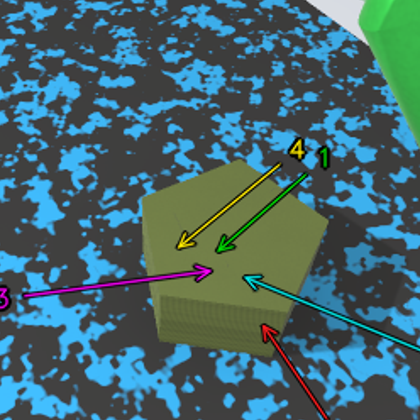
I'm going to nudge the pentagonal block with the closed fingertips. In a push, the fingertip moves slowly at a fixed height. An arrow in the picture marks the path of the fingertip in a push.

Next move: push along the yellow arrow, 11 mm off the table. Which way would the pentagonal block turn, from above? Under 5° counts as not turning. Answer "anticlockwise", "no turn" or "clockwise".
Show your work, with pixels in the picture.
The push goes from (279, 164) to (179, 246).
In the picture, it goes mostly left.
The center of mass is at (226, 260).
The push's line passes above the center of mass.
Pushing left, above the center of mass, turns it counterclockwise.
Answer: anticlockwise
